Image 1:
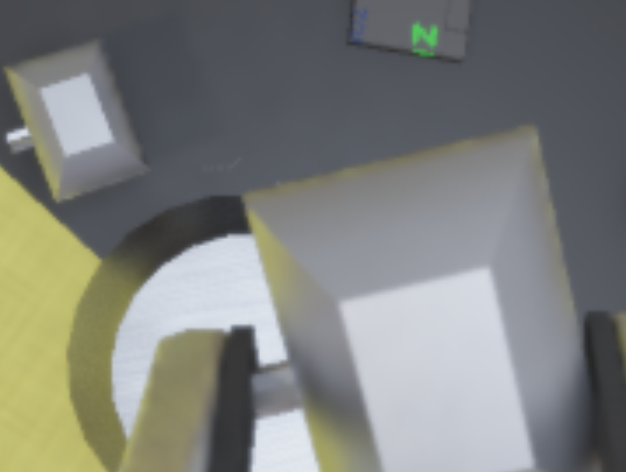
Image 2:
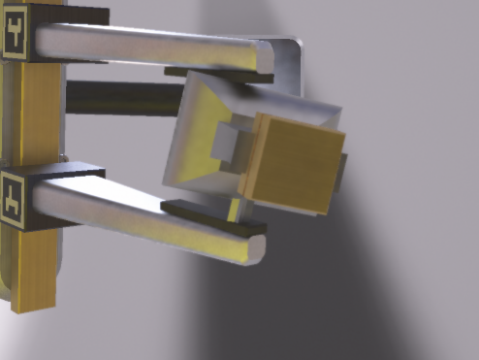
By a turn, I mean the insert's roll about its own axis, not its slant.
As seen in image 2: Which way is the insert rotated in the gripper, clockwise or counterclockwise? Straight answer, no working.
clockwise
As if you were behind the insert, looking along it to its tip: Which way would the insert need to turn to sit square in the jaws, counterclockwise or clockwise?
clockwise
